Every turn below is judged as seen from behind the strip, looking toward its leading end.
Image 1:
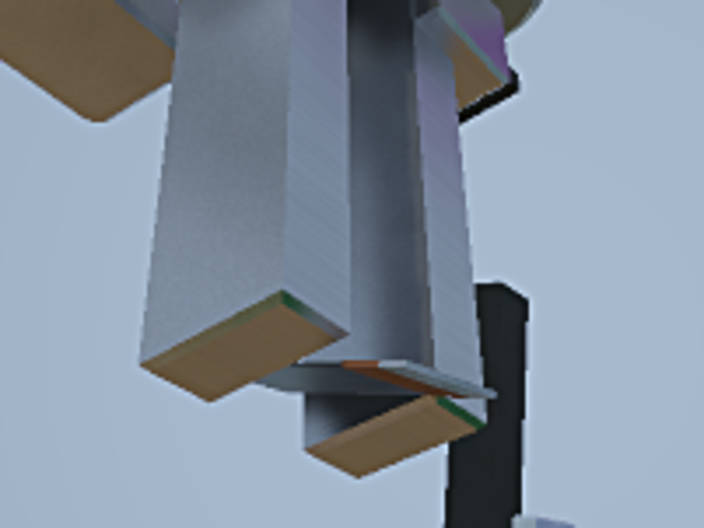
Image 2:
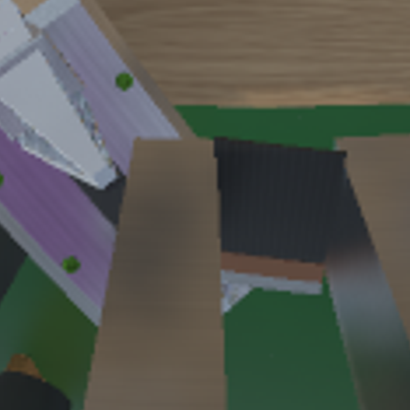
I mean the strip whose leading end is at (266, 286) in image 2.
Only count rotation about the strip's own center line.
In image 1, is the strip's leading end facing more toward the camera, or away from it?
Toward

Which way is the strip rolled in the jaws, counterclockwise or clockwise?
Clockwise
